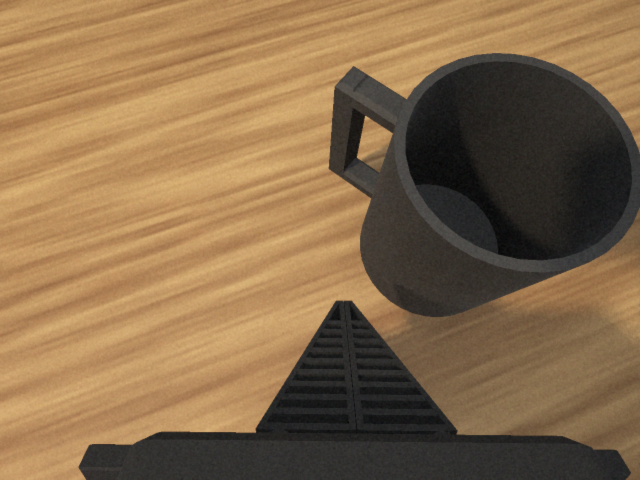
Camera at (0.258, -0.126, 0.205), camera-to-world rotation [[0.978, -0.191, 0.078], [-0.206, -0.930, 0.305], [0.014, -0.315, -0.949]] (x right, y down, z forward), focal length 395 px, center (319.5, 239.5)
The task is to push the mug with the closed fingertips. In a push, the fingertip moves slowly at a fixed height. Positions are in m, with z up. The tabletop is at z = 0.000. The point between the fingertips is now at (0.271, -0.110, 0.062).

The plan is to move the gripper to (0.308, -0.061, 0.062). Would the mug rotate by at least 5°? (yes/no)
yes

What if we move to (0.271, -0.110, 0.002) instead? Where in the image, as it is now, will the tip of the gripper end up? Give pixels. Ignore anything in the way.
(334, 331)
